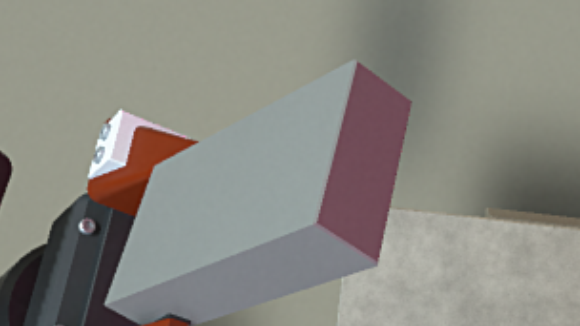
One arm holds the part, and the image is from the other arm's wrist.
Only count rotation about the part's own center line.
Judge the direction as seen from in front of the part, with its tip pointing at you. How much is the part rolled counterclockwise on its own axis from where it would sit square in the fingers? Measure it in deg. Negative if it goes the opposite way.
-6
